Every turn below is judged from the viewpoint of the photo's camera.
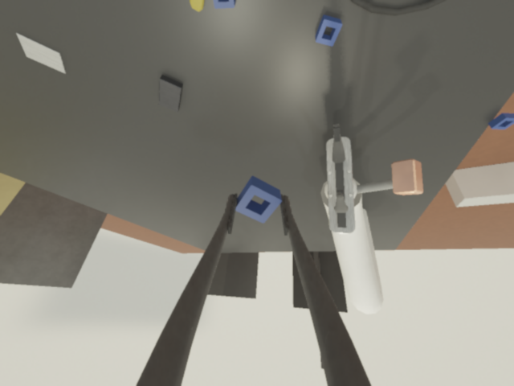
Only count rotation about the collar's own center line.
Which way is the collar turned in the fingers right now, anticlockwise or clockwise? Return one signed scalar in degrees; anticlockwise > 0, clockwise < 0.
-30
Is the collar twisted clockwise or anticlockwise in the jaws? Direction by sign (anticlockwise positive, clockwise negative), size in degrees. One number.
-30
